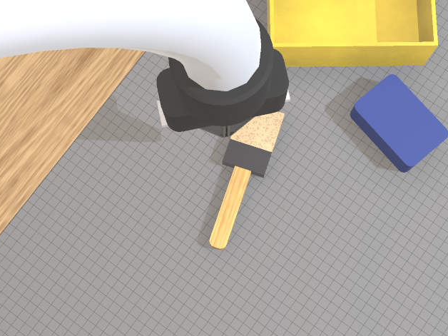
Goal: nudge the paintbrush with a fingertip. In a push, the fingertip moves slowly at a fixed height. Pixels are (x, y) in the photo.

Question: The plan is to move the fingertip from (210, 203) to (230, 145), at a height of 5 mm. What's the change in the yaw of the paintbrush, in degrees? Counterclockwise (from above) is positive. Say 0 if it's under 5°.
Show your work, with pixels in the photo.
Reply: In the photo, it goes mostly up.
The center of mass is at (244, 164).
The push's line passes left of the center of mass.
Pushing up, left of the center of mass, turns it clockwise.
Answer: -16
